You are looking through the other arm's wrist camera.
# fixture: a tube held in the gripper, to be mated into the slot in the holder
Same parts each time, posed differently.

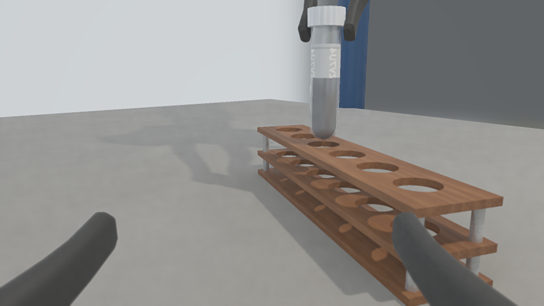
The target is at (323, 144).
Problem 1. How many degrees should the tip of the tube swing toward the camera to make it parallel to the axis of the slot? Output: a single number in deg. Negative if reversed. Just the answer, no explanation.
0
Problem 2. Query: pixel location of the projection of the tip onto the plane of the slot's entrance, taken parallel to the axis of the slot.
(323, 144)
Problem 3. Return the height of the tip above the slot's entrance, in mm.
2.6 mm

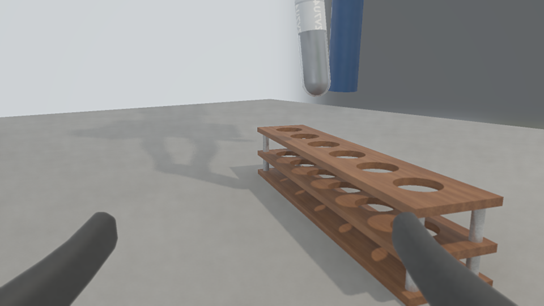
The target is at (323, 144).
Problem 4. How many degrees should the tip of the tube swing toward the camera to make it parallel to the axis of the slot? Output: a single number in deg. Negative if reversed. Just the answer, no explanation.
-6
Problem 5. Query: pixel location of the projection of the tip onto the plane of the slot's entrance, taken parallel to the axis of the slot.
(316, 143)
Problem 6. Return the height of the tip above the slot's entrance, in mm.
29.5 mm

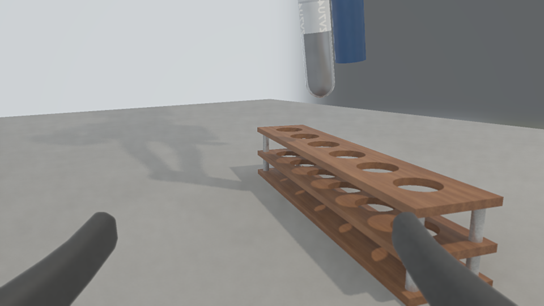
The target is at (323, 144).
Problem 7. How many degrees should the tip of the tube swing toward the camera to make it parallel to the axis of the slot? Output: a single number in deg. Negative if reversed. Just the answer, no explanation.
7
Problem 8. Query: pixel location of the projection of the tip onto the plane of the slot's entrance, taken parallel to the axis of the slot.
(320, 143)
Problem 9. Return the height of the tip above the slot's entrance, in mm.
29.2 mm

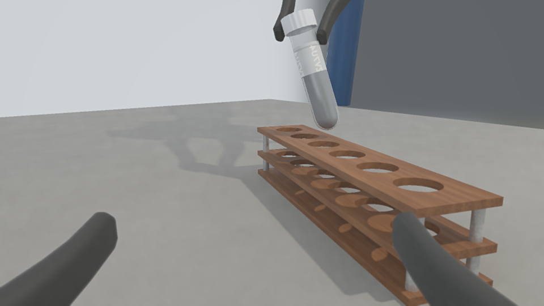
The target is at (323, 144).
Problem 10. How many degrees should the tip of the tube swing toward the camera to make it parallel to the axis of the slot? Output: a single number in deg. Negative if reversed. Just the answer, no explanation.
-5
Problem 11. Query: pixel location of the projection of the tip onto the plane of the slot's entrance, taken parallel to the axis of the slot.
(330, 138)
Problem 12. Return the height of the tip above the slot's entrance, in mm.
6.1 mm

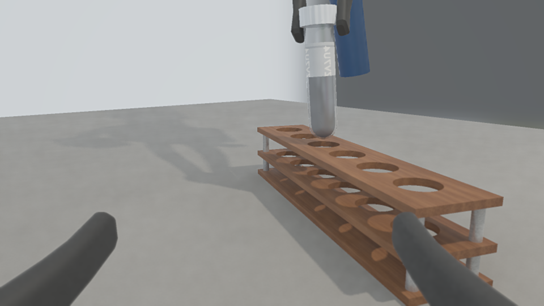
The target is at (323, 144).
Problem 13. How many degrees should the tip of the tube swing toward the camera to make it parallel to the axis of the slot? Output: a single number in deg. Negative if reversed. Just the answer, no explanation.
0
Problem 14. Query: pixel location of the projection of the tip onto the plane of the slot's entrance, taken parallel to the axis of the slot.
(323, 144)
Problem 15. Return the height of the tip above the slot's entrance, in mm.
3.5 mm

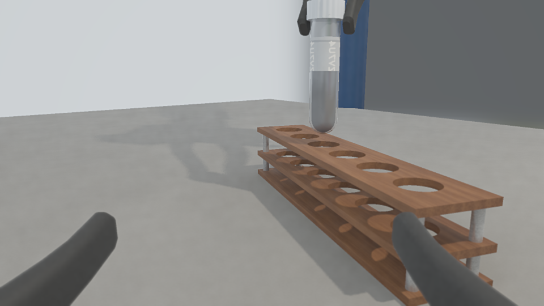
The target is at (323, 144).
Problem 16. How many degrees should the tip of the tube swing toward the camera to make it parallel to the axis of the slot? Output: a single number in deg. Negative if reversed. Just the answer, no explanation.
0
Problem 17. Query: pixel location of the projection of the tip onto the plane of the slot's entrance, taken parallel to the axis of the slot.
(322, 143)
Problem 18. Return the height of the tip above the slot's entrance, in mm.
6.6 mm

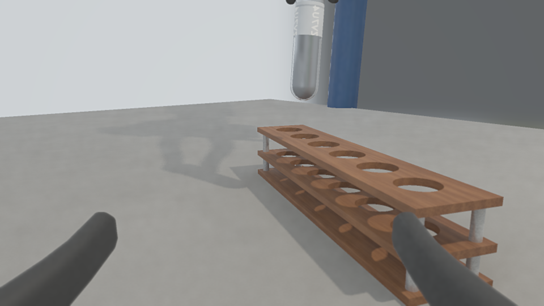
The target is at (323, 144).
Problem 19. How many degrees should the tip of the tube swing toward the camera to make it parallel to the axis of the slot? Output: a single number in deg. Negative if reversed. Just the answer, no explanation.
-6
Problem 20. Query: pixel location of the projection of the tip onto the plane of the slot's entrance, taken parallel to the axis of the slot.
(302, 142)
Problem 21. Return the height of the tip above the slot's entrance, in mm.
26.9 mm
